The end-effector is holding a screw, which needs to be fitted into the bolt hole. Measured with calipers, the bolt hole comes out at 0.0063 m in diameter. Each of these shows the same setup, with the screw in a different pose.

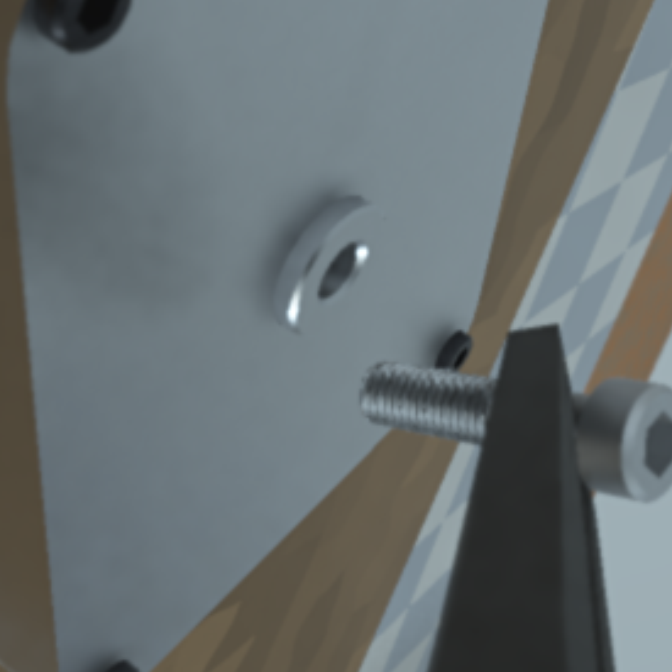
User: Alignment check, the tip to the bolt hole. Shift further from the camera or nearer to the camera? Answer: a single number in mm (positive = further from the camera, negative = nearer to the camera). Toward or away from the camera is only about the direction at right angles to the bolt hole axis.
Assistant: 2
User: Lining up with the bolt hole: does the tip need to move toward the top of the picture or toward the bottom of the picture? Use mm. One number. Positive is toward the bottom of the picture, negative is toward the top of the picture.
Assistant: -7
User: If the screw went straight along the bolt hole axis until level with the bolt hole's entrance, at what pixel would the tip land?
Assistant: [291, 335]
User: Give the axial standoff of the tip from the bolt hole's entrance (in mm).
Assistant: 10 mm

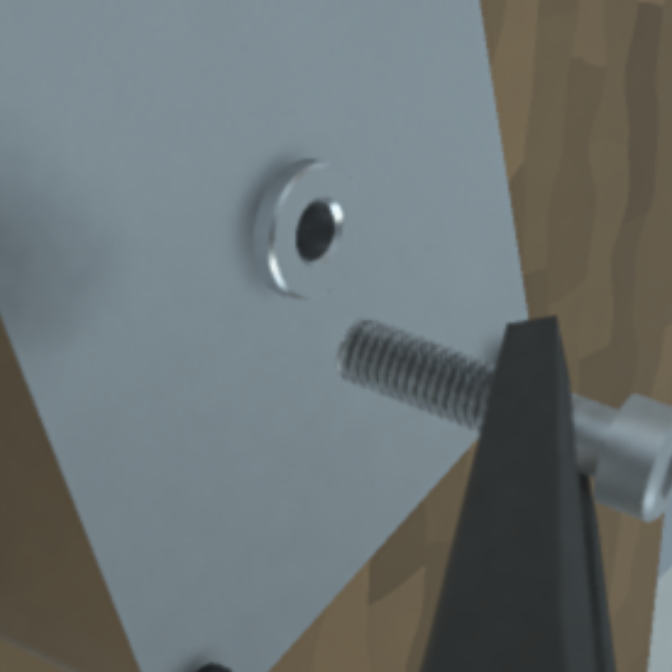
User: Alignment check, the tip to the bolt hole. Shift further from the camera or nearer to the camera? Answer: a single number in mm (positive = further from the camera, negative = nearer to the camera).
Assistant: 13
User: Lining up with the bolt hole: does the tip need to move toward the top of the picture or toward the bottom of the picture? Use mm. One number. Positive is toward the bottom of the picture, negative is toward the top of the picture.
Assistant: -10
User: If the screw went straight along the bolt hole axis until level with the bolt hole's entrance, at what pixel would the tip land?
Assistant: [211, 308]
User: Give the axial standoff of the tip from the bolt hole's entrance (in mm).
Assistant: 17 mm

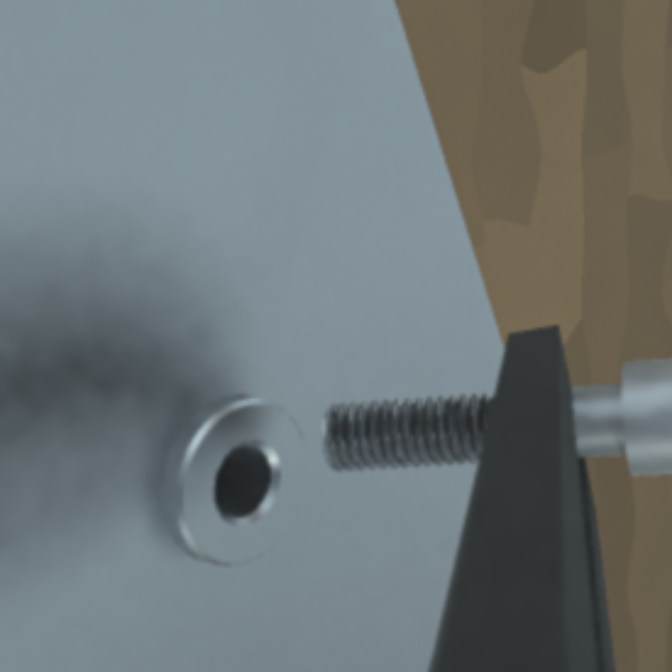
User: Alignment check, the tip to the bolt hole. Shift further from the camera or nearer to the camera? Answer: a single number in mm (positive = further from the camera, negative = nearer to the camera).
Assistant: -2
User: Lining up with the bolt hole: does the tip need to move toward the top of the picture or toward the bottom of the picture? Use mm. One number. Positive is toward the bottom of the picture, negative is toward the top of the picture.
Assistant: 5
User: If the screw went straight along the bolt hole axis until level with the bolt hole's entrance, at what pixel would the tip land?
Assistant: [279, 425]
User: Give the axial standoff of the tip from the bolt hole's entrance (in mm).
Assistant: 7 mm

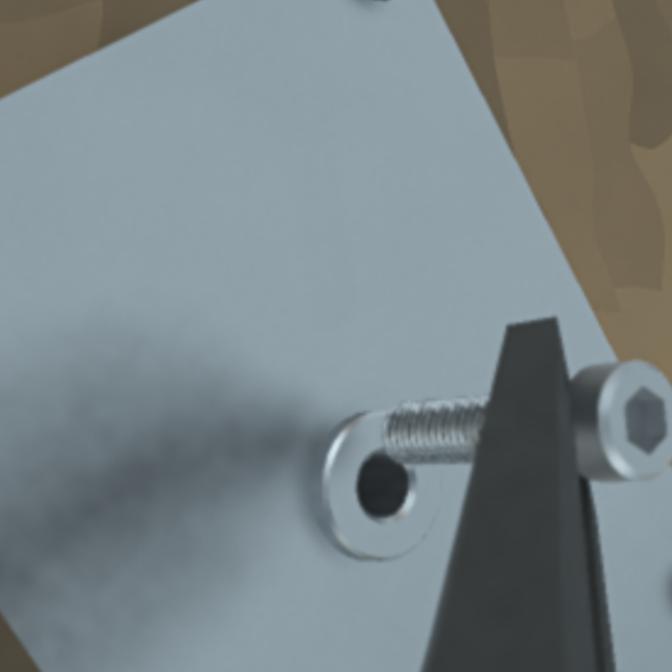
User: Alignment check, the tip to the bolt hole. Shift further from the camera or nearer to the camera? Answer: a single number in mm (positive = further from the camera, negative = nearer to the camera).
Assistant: 3
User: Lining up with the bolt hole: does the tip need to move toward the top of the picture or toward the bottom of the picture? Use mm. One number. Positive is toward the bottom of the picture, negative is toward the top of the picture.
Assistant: 5
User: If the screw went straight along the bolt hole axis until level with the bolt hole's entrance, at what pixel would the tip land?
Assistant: [362, 435]
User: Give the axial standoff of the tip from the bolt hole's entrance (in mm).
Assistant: 7 mm

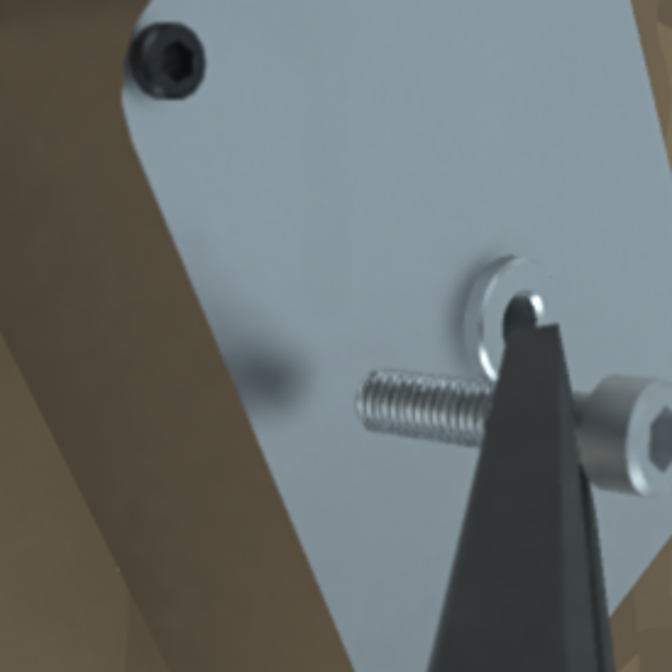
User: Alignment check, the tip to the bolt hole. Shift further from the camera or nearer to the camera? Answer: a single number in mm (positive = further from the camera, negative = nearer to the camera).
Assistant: 25
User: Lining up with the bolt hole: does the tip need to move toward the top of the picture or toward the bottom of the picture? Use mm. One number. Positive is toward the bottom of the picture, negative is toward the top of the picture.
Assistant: -10
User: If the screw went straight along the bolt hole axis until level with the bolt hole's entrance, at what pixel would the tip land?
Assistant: [344, 393]
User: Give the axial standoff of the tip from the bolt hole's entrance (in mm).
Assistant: 4 mm

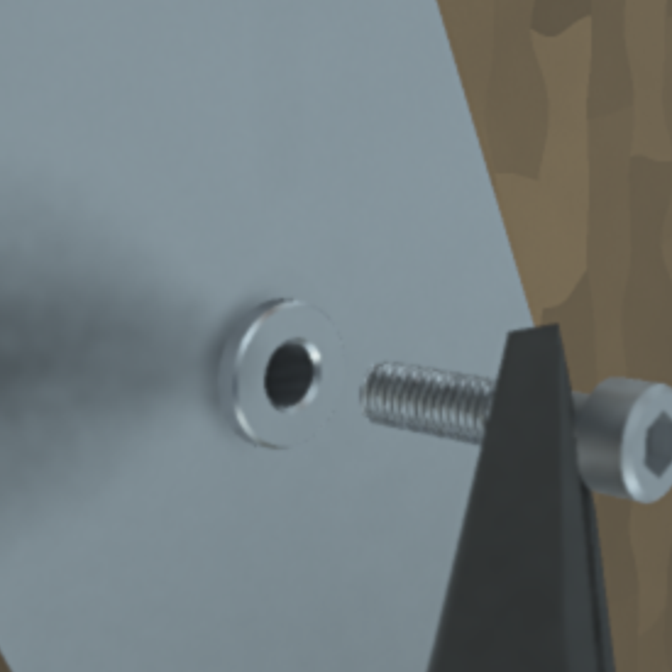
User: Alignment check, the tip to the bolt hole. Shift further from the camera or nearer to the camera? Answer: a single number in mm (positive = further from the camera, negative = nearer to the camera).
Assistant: 0
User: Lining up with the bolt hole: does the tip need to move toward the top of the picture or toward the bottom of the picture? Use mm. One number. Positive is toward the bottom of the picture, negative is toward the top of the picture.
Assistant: 0
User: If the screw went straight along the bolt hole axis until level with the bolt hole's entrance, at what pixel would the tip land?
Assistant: [293, 375]
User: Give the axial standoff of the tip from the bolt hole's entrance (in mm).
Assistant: 12 mm
